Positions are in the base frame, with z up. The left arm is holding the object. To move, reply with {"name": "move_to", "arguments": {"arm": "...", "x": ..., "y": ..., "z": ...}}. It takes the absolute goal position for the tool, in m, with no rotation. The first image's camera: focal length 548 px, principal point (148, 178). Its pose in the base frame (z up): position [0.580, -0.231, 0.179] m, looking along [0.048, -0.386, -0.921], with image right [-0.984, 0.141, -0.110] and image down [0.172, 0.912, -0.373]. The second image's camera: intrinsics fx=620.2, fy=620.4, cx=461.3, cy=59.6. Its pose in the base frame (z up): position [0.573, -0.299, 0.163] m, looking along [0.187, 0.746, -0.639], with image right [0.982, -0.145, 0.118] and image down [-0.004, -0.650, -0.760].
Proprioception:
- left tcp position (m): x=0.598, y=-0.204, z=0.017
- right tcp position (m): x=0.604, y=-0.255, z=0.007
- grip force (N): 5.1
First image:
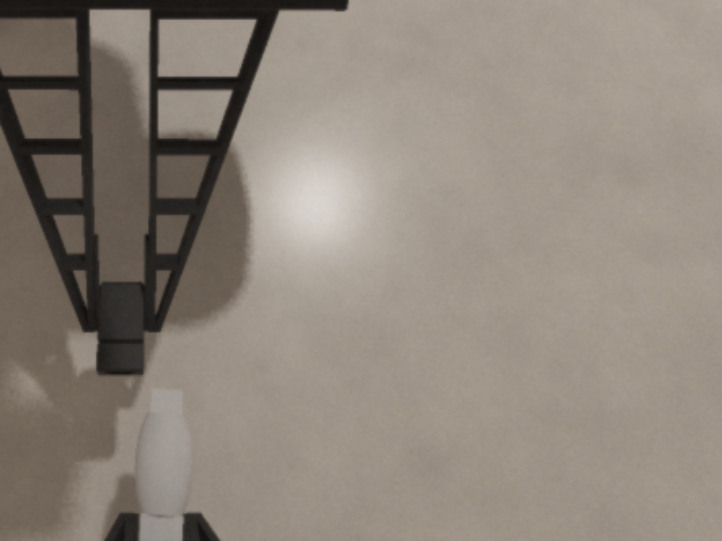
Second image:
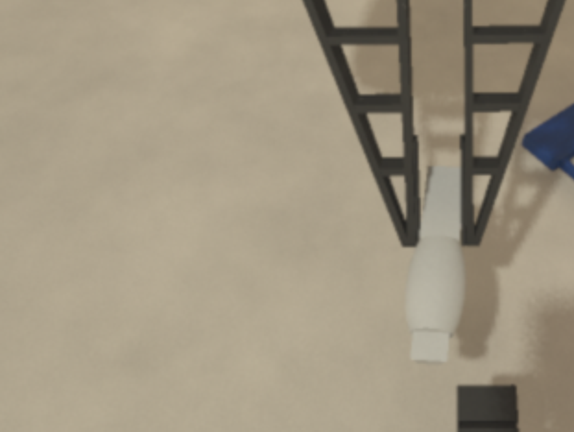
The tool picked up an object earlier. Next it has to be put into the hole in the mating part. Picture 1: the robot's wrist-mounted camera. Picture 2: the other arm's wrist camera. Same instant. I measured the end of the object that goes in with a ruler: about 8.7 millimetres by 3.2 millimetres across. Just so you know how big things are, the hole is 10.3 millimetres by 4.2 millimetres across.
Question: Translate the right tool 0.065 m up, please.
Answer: {"name": "move_to", "arguments": {"arm": "right", "x": 0.604, "y": -0.255, "z": 0.072}}
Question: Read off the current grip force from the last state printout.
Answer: 5.1 N
